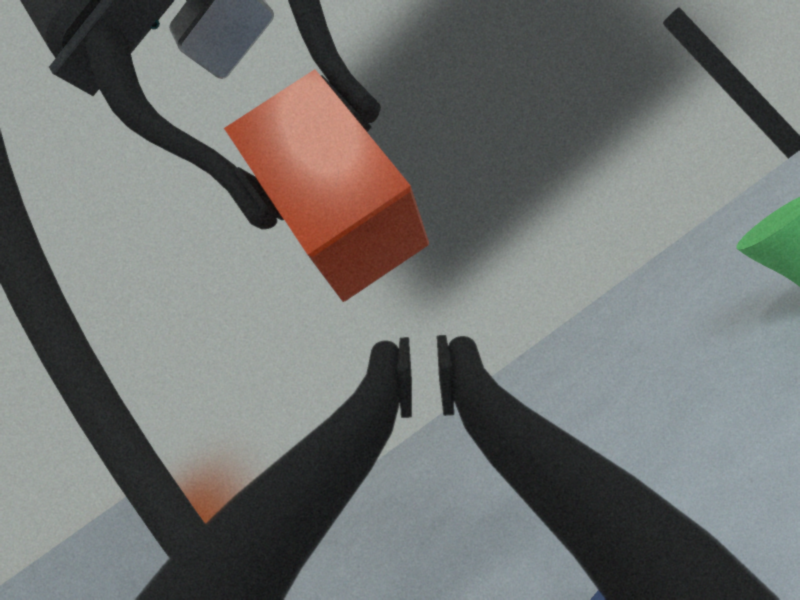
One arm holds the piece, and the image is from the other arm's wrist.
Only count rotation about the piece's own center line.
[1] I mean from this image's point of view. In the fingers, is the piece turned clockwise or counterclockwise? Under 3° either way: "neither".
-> Clockwise
